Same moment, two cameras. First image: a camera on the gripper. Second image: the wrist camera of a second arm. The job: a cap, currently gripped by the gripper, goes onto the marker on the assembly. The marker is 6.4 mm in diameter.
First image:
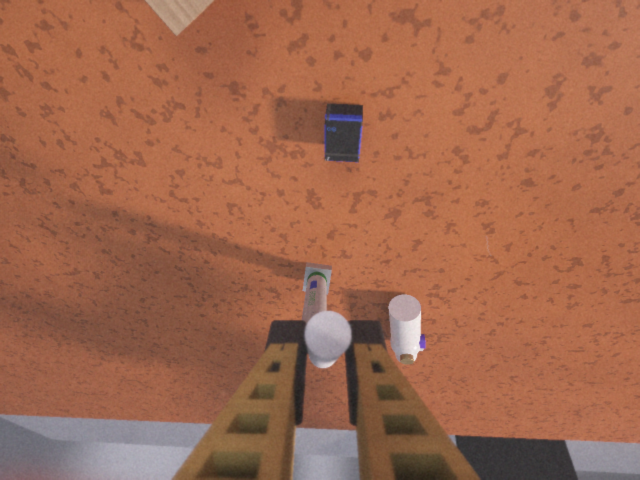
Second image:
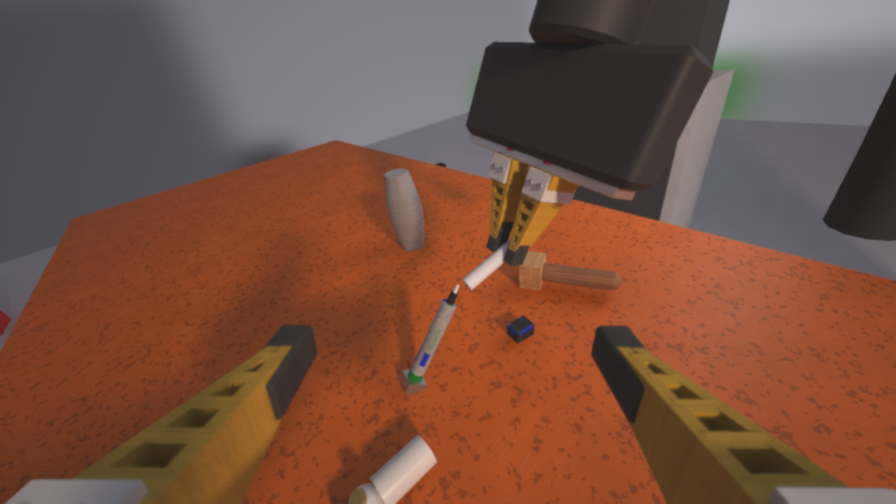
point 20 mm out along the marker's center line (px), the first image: [309, 389]
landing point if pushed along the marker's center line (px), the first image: [322, 348]
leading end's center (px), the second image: [466, 284]
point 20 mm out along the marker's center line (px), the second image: [469, 261]
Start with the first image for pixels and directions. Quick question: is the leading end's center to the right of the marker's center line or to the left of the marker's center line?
right
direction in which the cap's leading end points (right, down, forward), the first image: [-0.01, 0.37, 0.93]
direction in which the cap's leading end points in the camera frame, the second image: [-0.76, 0.64, -0.10]
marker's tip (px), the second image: [458, 285]
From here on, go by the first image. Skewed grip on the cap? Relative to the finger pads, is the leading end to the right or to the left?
left
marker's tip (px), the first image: [311, 357]
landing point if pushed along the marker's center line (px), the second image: [465, 288]
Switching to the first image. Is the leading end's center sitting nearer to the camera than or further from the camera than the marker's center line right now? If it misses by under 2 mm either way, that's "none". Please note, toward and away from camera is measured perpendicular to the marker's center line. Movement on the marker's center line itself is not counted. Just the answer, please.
nearer
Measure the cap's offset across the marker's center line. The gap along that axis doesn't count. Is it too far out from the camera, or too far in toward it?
Too far in toward the camera, 4 mm.
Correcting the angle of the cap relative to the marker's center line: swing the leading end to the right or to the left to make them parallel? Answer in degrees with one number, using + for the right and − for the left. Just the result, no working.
0.2
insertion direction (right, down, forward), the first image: [0.02, -0.22, 0.98]
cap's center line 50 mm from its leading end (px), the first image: [327, 337]
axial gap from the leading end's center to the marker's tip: 3 mm
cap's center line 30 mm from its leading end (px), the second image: [497, 259]
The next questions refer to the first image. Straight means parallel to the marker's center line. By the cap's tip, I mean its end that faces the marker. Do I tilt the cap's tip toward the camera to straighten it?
Yes.
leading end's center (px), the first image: [322, 353]
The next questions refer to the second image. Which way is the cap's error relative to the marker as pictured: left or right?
Right
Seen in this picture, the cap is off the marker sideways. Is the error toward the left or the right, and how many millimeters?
Toward the right, 6 mm
